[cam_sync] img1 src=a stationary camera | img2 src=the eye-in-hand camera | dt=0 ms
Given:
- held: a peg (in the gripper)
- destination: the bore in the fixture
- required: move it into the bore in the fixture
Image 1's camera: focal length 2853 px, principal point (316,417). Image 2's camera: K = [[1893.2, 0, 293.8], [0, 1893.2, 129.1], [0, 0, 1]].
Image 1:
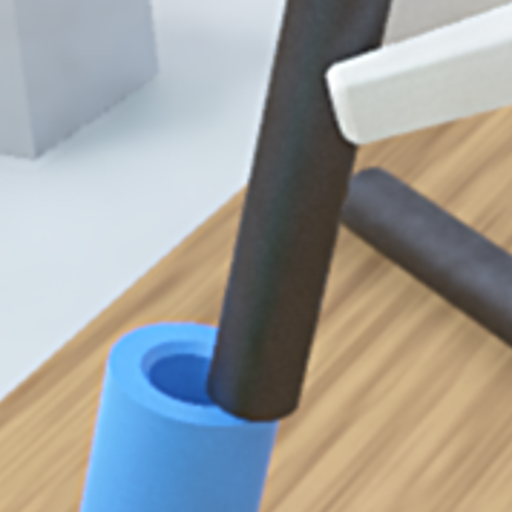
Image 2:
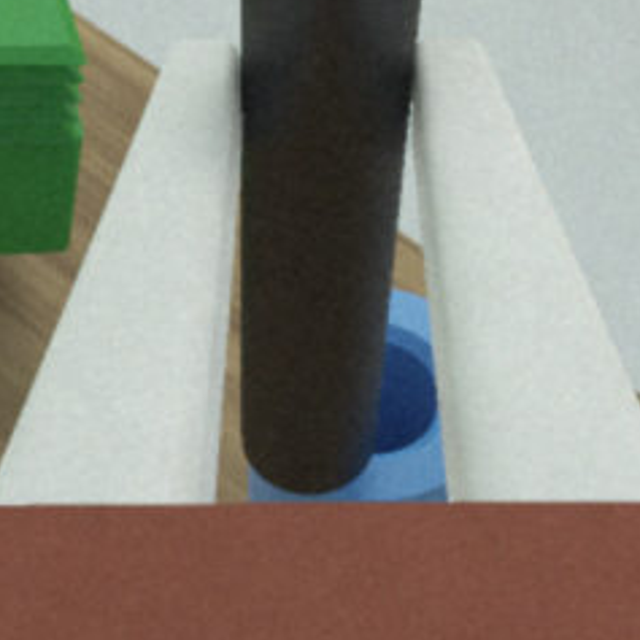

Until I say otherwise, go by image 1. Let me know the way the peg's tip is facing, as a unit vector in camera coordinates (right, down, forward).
[-0.19, 0.81, 0.55]
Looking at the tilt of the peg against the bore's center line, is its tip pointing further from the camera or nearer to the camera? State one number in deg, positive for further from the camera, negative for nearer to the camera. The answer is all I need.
0
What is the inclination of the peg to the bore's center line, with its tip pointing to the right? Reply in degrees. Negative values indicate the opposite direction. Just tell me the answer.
0
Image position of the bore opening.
(197,373)
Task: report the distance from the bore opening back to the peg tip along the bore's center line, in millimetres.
0.2
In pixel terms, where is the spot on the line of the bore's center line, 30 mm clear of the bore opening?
(232,205)
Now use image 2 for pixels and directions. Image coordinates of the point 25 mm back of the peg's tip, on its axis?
(314,309)
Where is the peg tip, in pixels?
(308,440)
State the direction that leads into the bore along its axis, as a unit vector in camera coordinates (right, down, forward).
[-0.02, 0.64, 0.77]
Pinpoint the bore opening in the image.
(372,389)
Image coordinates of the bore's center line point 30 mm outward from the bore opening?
(388,225)
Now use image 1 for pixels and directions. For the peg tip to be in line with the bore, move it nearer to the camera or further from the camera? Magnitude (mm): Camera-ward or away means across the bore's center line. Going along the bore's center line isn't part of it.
4.3 mm further
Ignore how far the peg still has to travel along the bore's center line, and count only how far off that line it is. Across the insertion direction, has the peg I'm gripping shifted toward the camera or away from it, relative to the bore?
It has shifted toward the camera.
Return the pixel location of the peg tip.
(251,399)
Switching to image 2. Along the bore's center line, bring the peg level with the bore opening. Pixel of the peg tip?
(308,440)
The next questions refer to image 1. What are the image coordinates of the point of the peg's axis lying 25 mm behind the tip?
(281,260)
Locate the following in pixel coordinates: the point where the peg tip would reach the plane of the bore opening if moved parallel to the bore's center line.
(251,400)
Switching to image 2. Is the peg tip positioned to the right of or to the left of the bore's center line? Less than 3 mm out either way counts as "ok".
left
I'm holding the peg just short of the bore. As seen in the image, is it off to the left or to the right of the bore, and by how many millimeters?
To the left, 6.6 mm
